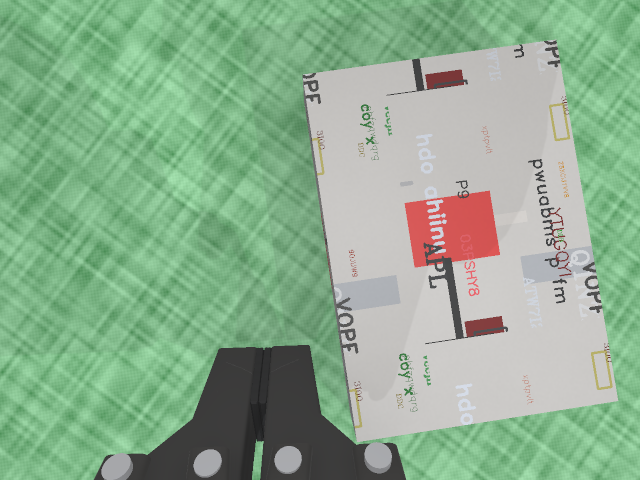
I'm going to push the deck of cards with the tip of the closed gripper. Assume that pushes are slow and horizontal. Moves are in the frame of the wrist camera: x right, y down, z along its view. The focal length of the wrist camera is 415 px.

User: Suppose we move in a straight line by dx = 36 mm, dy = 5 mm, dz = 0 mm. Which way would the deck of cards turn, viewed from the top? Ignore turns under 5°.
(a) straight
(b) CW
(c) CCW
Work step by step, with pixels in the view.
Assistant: The push goes from [266, 366] to [417, 386].
In the view, it goes mostly right.
The center of mass is at [447, 237].
The push's line passes below the center of mass.
Pushing right, below the center of mass, turns it counterclockwise.
Answer: c

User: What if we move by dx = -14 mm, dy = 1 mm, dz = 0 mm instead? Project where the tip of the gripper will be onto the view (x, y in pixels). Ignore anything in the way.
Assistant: [209, 369]
